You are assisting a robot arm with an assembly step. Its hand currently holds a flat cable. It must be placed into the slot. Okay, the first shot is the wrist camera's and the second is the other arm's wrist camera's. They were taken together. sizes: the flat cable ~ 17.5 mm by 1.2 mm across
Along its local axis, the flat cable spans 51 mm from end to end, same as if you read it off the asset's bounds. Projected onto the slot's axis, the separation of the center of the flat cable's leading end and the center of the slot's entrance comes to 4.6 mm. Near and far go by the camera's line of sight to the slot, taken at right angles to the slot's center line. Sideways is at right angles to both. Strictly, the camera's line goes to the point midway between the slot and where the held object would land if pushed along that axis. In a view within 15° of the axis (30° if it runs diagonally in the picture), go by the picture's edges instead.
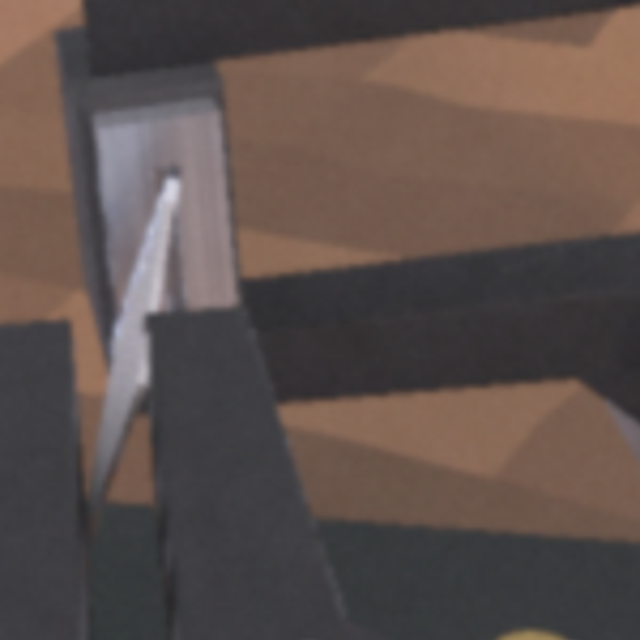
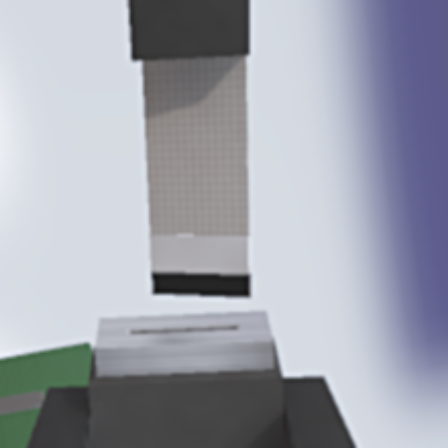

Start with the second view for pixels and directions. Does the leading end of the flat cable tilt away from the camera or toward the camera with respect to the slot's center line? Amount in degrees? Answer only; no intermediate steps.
toward, 11°
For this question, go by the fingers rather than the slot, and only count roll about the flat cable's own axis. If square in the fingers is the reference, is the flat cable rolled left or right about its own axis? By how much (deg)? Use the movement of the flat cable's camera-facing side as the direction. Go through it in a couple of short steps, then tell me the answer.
Across its leading end, its midline runs from [153, 294] to [250, 298]
Square in the fingers, that would run from [148, 297] to [253, 294]
So it's rolled about 21° left
Answer: left, 21°
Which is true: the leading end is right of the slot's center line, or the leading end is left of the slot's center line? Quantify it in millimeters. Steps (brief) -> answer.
Leading end at [200, 296], slot at [183, 328]
Gap along the axis ≈ 4.6 mm
Pushed straight in, it lands at [201, 321]
Its miss has a component of 18.7 px right
Scale that way ≈ 5.96 px/mm
Offset = 18.7 / 5.96 = 3.1 mm
Answer: right, 3.1 mm
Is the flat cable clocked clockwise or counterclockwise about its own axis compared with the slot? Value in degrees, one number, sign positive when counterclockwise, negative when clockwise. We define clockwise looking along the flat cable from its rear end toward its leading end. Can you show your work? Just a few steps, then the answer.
Across its leading end, its midline runs from [153, 294] to [250, 298]
Matched to the slot, that would run from [148, 298] to [253, 293]
So it's rolled about 23° clockwise
Answer: -23
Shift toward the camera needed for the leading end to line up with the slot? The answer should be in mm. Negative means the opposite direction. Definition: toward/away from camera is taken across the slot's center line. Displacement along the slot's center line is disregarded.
+2.6
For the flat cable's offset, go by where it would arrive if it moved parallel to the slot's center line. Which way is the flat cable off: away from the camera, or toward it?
away
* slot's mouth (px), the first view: [171, 251]
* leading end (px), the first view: [149, 242]
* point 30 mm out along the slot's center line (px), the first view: [214, 366]
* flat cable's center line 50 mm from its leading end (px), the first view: [111, 468]
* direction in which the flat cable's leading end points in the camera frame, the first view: [0.12, -0.45, 0.89]
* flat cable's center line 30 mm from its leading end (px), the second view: [194, 106]
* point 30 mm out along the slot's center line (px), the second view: [175, 147]
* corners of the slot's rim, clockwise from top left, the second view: [129, 329], [237, 324], [237, 328], [129, 333]
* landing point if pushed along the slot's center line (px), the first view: [143, 227]
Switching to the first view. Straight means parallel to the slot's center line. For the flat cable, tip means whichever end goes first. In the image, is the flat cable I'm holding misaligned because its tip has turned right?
Yes
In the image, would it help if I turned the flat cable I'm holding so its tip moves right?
No
